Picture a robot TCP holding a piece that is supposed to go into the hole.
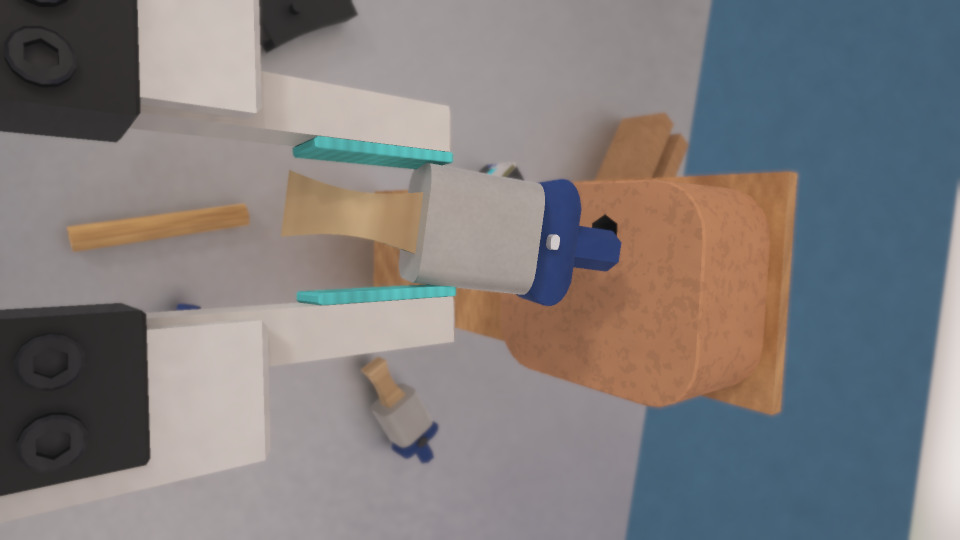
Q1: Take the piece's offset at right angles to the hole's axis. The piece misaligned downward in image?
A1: Yes

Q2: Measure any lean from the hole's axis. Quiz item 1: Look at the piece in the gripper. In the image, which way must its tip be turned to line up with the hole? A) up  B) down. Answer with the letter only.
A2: A

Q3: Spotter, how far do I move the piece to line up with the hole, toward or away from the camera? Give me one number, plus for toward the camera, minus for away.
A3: -11 mm

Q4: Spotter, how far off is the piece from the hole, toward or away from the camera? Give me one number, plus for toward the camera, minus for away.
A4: +11 mm

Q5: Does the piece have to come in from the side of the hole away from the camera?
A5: No

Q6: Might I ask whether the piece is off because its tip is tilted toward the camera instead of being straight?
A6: Yes

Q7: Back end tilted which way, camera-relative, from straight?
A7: Away from the camera.
